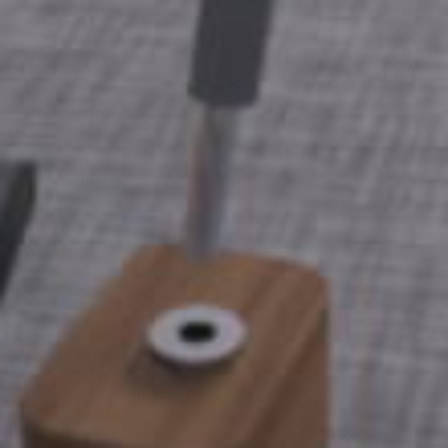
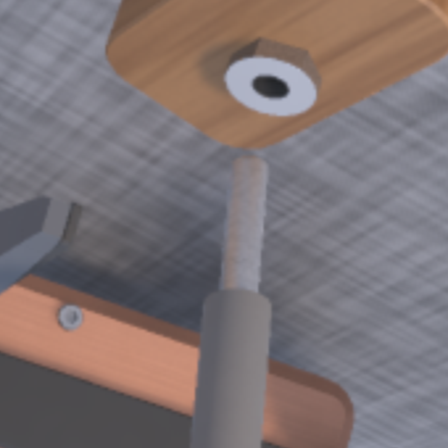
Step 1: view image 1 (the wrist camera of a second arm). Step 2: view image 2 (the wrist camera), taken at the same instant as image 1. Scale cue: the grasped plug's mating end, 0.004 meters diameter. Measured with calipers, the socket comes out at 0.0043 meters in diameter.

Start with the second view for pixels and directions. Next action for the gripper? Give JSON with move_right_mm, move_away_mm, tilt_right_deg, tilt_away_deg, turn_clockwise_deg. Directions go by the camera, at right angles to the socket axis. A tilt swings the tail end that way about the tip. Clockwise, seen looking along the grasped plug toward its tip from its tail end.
{"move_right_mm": -0.3, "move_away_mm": -0.6, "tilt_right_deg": -10, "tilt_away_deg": 4, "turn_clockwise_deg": 0}
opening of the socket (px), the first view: [197, 332]
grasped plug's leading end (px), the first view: [198, 258]
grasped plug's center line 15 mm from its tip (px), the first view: [218, 123]
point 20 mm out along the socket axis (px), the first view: [190, 166]
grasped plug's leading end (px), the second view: [249, 162]
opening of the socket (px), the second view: [270, 86]
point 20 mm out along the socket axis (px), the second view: [221, 241]
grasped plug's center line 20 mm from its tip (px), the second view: [236, 322]
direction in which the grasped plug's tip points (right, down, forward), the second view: [0.14, -0.91, 0.39]
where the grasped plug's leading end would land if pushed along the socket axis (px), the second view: [272, 90]
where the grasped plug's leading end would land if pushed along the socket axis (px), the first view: [201, 335]
